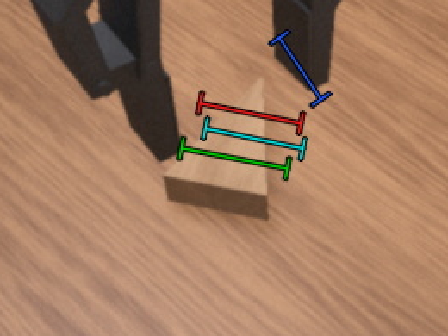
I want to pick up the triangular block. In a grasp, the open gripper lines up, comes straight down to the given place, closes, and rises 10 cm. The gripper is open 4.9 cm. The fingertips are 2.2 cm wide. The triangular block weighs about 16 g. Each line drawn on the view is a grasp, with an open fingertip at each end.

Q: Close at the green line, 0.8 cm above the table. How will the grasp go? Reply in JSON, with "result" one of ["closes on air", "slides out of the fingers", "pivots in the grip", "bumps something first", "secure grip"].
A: {"result": "secure grip"}
